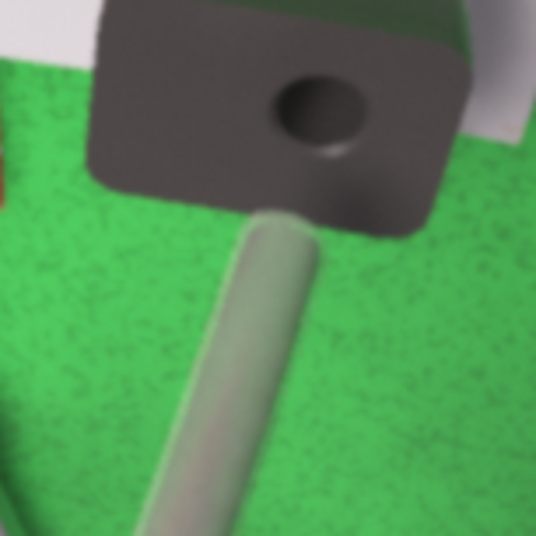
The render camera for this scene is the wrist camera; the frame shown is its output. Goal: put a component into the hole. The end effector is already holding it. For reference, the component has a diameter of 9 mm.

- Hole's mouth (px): [320, 116]
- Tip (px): [288, 233]
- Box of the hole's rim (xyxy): [275, 80, 366, 151]
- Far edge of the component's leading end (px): [290, 253]
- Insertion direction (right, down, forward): [0.19, -0.79, 0.58]
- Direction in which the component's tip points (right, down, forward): [0.35, -0.90, 0.25]
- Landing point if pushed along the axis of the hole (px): [295, 131]
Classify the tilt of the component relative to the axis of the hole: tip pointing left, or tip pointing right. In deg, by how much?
12° right
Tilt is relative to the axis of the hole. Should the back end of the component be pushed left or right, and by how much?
Right, 12°
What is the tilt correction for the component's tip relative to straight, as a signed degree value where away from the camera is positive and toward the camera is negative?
+19°
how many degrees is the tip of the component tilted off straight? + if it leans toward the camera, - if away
+19°
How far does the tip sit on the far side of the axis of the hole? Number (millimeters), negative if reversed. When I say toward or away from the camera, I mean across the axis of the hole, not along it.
2.3
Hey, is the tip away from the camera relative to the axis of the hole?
Yes
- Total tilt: 22°
